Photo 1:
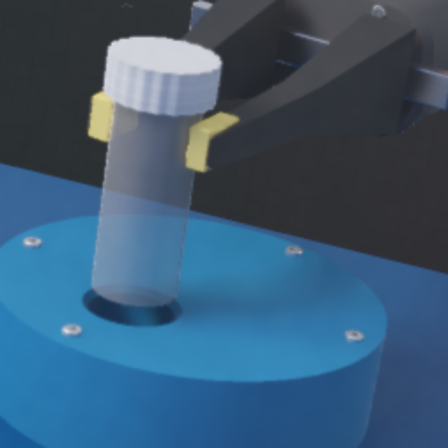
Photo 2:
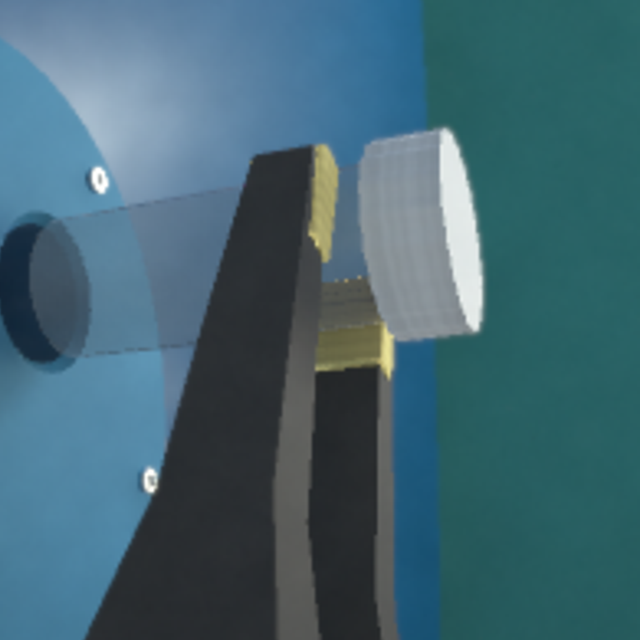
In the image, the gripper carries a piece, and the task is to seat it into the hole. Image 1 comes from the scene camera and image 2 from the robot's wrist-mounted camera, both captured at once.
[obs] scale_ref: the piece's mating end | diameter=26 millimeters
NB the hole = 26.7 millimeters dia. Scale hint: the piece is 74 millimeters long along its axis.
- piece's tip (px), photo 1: (134, 291)
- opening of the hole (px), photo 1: (132, 305)
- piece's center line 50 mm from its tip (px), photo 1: (154, 134)
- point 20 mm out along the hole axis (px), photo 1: (140, 244)
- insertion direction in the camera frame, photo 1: [-0.13, 0.87, 0.47]
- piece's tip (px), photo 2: (66, 288)
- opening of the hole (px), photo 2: (46, 291)
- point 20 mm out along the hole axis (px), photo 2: (137, 278)
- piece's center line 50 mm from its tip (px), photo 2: (320, 251)
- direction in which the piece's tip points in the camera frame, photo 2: [-0.95, 0.14, 0.27]
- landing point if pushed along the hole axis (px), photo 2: (46, 291)
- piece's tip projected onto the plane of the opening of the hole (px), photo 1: (132, 305)
